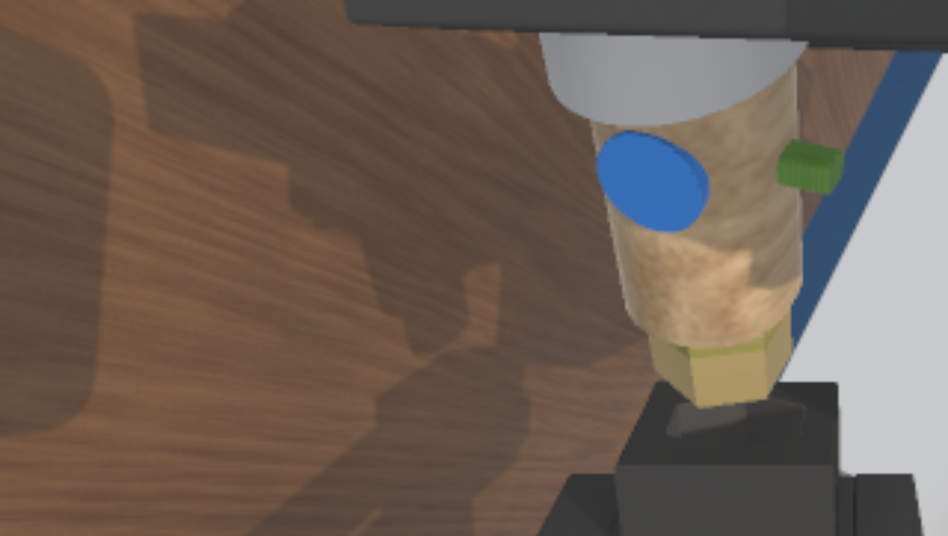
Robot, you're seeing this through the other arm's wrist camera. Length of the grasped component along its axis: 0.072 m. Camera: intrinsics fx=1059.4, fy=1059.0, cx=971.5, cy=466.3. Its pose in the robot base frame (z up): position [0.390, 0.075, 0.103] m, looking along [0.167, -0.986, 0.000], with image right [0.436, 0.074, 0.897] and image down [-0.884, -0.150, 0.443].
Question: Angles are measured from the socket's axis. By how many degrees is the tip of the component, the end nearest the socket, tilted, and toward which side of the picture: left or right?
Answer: 2° to the right
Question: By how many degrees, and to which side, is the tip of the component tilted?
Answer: 2° to the right
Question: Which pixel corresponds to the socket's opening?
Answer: [737, 419]
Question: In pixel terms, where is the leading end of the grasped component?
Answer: [725, 365]
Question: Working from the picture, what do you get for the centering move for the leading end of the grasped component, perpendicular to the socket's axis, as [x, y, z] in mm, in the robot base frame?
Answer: [2.9, -4.7, -1.2]
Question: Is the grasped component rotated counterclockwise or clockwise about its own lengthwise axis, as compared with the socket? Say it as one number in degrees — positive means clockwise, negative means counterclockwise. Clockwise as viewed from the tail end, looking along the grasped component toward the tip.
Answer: 17
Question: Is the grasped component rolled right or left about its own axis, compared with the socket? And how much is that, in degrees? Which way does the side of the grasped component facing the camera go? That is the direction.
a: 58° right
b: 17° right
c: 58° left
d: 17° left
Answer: d
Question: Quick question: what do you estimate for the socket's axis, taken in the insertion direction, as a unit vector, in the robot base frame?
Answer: [-0.75, -0.56, 0.36]
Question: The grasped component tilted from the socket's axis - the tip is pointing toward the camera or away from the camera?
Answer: away
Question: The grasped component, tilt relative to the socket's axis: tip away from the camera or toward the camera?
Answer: away
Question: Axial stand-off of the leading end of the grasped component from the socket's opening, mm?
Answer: 9 mm
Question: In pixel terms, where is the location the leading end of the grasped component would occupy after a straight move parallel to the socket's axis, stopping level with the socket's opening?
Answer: [729, 438]
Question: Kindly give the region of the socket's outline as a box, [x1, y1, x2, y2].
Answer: [668, 393, 803, 447]
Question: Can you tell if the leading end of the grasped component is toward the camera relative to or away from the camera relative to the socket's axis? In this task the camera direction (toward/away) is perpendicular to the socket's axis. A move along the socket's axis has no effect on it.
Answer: toward
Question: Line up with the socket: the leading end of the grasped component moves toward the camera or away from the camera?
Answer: away
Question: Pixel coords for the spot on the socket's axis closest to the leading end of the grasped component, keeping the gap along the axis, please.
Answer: [733, 349]
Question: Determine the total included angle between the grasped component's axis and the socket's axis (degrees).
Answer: 22
